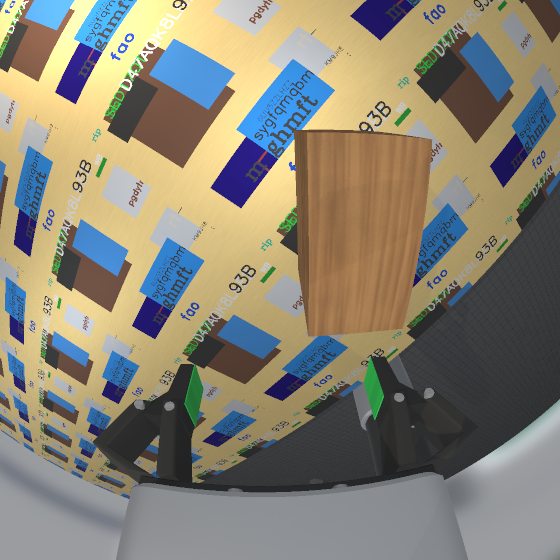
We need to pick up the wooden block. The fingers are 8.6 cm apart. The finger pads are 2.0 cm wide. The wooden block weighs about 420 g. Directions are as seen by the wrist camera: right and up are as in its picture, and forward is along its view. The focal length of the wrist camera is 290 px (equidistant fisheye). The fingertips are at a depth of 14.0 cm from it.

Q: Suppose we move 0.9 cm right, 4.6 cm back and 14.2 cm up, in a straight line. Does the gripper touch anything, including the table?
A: No
